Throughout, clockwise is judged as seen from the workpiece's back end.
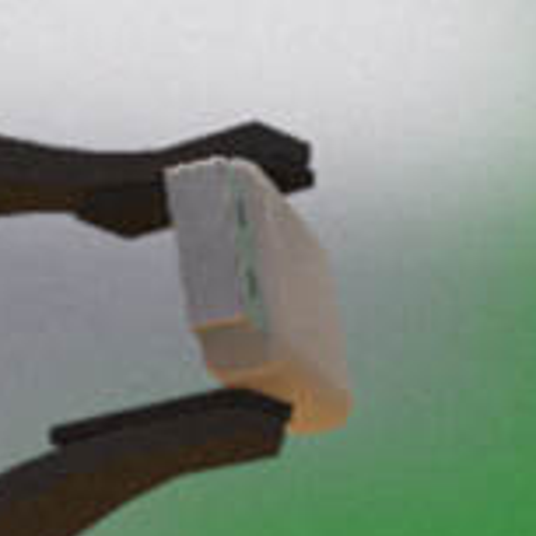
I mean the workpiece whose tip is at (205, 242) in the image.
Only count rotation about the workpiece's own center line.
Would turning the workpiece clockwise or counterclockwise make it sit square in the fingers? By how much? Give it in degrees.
counterclockwise, 13 degrees
